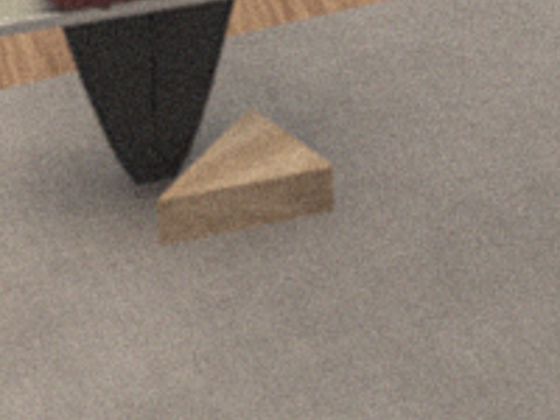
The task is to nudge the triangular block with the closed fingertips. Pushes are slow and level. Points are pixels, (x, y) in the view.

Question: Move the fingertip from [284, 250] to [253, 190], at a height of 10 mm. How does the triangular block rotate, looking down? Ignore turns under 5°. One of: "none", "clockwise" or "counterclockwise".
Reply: none

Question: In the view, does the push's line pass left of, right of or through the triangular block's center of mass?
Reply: Through it

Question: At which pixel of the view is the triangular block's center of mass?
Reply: [248, 179]

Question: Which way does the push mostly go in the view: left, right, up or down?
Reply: up
